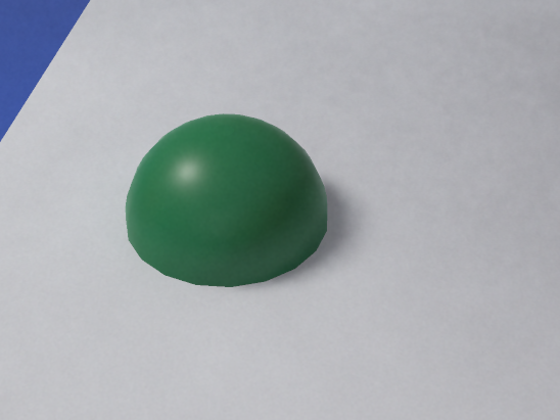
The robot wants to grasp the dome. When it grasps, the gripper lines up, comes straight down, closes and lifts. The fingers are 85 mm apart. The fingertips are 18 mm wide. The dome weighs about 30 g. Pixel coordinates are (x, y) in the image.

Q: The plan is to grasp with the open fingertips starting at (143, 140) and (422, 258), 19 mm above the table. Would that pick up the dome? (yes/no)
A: no
